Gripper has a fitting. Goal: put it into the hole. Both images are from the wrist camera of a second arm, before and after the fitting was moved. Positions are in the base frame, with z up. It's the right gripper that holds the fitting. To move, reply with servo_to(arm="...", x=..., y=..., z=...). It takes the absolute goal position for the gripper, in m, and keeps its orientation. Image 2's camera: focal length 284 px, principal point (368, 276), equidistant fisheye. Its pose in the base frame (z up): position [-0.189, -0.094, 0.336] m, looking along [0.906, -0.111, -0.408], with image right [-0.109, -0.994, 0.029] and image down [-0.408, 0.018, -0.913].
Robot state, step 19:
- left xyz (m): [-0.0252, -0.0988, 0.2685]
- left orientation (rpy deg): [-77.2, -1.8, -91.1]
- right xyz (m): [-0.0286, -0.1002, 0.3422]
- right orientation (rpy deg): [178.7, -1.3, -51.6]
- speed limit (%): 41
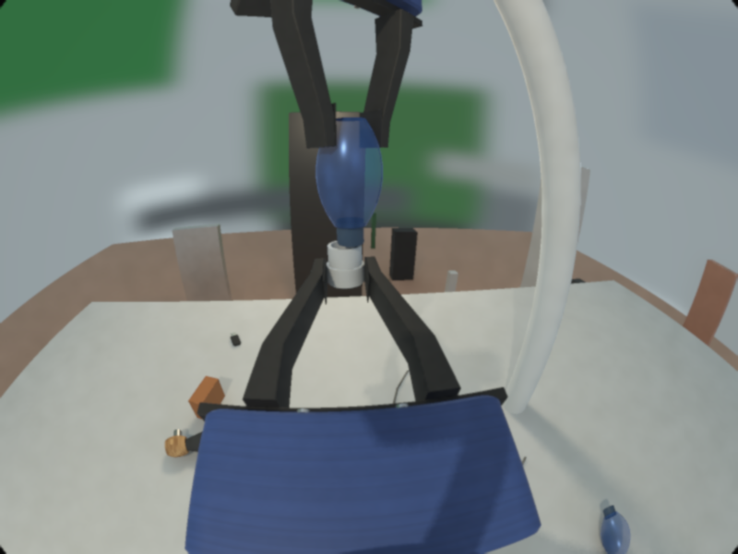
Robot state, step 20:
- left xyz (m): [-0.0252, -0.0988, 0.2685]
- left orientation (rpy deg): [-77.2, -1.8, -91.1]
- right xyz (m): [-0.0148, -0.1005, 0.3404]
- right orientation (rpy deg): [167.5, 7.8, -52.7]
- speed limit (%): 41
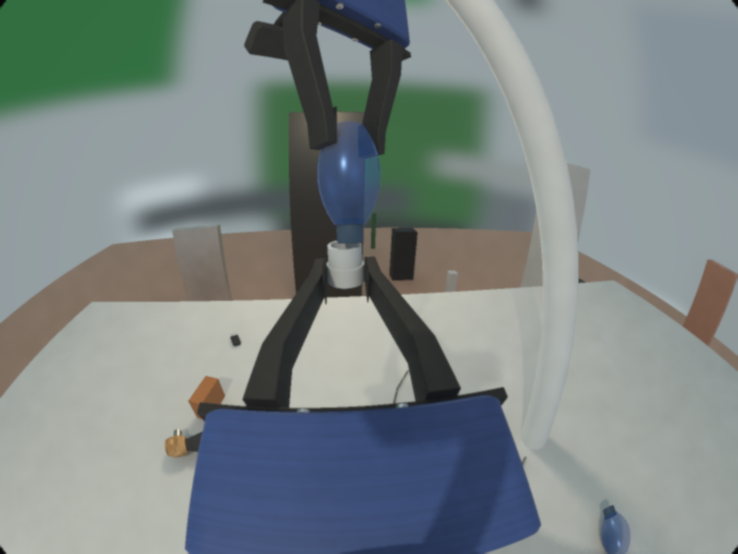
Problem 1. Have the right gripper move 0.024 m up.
servo_to(arm="right", x=-0.0148, y=-0.1005, z=0.3644)
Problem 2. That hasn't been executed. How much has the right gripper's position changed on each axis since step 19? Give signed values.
[0.0138, -0.0003, -0.0018]
